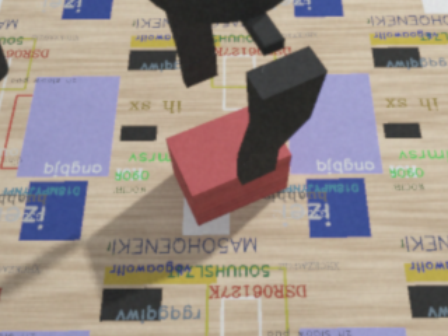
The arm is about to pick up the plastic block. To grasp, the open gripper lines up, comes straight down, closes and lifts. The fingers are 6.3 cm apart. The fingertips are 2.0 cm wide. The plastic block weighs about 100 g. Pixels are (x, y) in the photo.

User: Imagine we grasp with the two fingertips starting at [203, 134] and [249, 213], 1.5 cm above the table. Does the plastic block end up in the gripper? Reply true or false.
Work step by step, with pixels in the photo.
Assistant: Way in: clear.
The fingers overlap it by 3.0 cm from their tips.
Width at the pads: 4.1 cm
Once gripped, the pads press on it head-on.
Weight: about 100 g
Center of mass: [229, 164], 0.3 cm horizontally from the middle of where it's gripped
The pads can hold that.
Answer: true
